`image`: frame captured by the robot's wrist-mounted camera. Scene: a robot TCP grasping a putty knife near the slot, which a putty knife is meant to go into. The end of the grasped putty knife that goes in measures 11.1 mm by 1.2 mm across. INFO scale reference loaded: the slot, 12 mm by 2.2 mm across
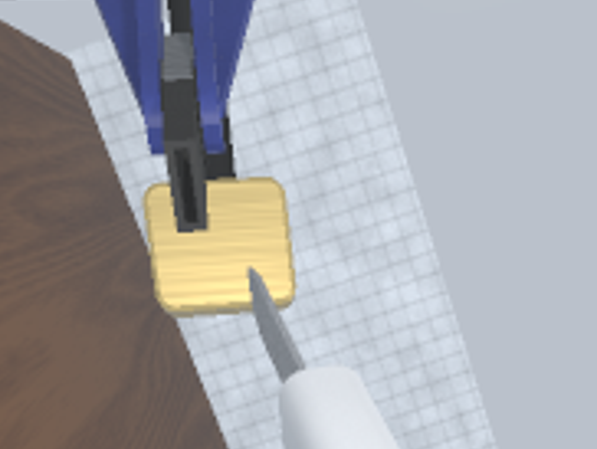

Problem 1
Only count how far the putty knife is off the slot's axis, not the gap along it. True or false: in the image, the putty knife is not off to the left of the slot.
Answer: True

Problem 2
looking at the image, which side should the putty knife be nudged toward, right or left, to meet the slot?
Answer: left

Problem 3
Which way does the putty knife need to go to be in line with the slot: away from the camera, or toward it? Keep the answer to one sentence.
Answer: It needs to go toward the camera.

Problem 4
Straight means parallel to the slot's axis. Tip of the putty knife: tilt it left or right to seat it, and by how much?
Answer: Right by 9°

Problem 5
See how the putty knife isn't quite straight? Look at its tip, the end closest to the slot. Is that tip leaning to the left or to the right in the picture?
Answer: Left

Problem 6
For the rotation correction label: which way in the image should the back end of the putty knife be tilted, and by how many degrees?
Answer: Left, 9°
